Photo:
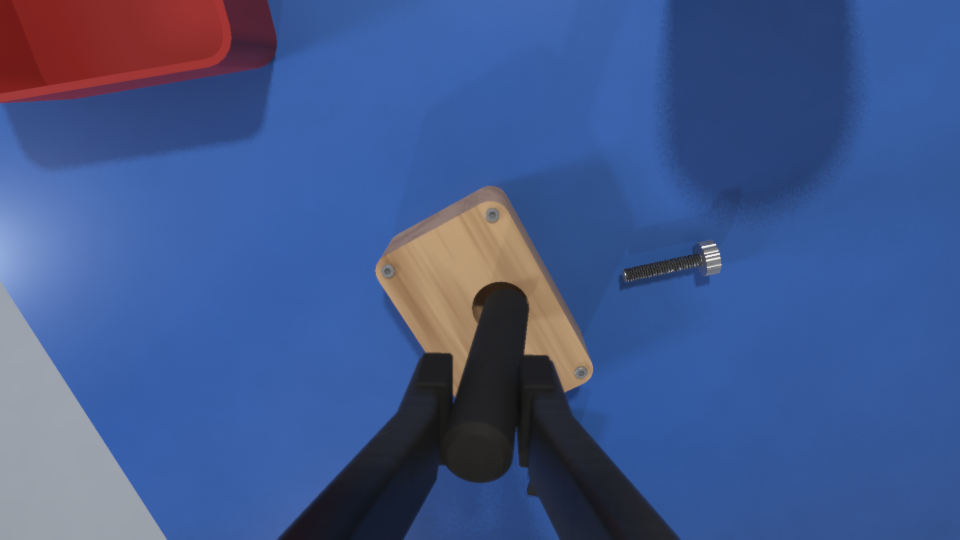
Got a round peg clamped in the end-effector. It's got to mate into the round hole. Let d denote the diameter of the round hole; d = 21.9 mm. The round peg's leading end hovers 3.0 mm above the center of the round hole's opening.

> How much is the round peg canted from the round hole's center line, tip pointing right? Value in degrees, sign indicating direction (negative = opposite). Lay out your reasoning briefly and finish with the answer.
Tip at (506, 307)
50 mm back along its center line: (492, 375)
If it were straight, that would be at (510, 376)
The difference has a component of 18.2 px left
At about 3.43 px/mm, that's 18.2 / 3.43 = 5.3 mm
Its rear end leans asin(5.3 / 50) = 6° that way, so its tip points right
Answer: 6
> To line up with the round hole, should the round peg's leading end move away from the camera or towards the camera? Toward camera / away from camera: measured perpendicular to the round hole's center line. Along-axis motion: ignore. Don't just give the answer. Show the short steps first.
Tip at (506, 307), round hole at (500, 308)
Gap along the axis ≈ 3.0 mm
Pushed straight in, it lands at (506, 304)
Its miss has a component of 3.4 px towards the camera
Scale that way ≈ 2.4 px/mm
Offset = 3.4 / 2.4 = 1.4 mm
Answer: away
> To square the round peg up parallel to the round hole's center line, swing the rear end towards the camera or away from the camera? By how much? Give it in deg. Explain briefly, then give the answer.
If it were straight, the round peg would be seen about 24° from end-on
It's seen about 24° from end-on
Its rear end leans 24 - 24 = 0°
Answer: 0°
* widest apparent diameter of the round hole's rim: 57 px
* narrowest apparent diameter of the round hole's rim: 52 px
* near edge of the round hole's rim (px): (499, 281)
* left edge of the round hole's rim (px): (472, 309)
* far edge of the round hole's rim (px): (502, 334)
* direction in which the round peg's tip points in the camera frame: [0.13, -0.33, 0.94]
